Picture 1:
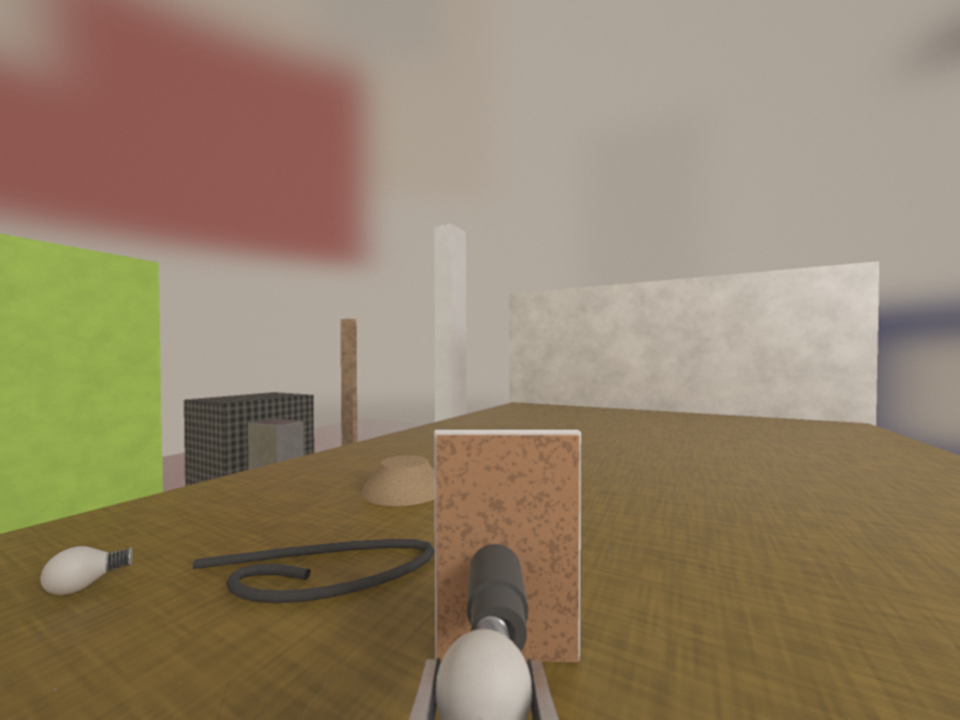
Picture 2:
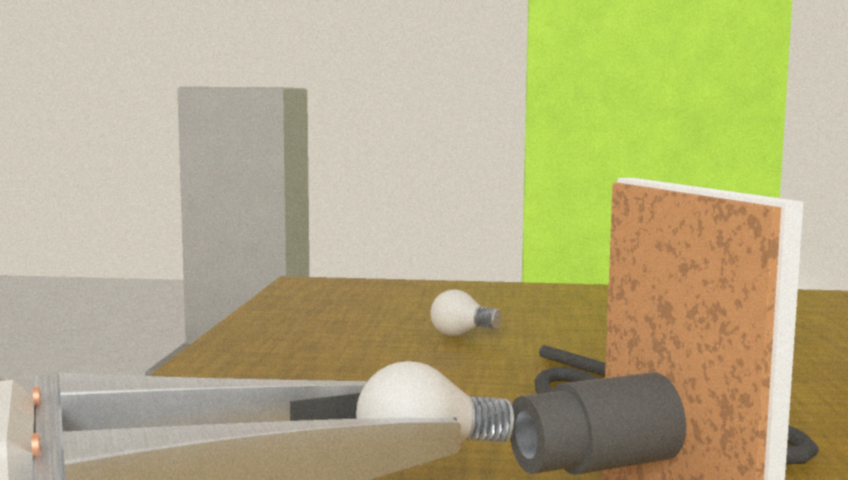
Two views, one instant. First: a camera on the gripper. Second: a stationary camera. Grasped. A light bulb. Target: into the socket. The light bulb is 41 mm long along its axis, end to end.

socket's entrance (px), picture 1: [498, 634]
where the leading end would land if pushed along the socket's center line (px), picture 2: [521, 418]
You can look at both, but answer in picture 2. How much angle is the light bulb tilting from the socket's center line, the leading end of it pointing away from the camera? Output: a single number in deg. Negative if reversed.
-2
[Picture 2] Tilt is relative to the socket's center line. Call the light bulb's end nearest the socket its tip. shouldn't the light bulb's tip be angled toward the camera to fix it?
no
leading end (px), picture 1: [491, 633]
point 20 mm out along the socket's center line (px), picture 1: [501, 680]
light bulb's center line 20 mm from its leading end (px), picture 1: [486, 669]
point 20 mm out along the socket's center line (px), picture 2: [458, 444]
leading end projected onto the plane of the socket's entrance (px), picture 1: [491, 624]
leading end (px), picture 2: [505, 420]
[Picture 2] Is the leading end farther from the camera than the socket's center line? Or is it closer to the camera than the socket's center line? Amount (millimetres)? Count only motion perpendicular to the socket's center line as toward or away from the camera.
1.0 mm farther
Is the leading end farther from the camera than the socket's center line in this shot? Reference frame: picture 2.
yes
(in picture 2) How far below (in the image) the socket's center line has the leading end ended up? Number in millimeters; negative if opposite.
-4.4
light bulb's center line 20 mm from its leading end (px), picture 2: [435, 415]
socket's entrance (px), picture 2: [526, 434]
